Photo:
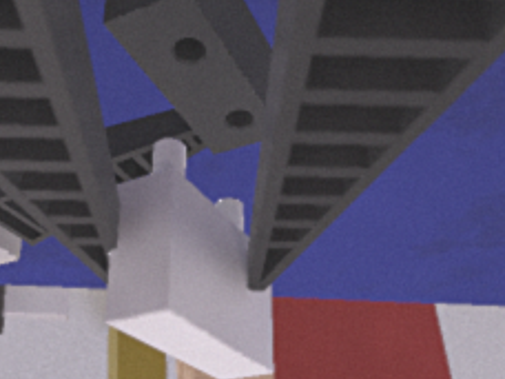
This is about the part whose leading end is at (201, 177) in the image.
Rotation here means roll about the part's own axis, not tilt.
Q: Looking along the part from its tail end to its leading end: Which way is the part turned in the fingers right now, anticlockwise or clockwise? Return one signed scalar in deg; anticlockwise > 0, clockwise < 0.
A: +30
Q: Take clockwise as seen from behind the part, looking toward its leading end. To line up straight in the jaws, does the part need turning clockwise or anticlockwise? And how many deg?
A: Clockwise, 30°
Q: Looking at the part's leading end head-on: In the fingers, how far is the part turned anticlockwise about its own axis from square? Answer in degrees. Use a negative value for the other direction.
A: -30
